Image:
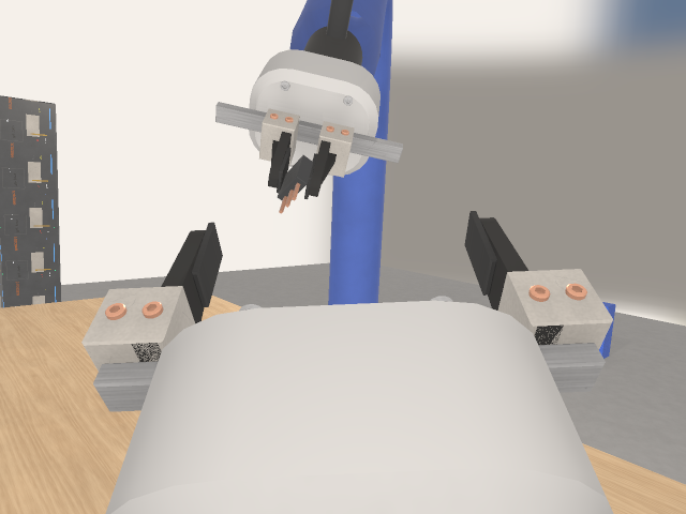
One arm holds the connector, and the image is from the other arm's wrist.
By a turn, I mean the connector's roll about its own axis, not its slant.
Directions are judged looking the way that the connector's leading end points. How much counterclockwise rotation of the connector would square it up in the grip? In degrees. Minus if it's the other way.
-28
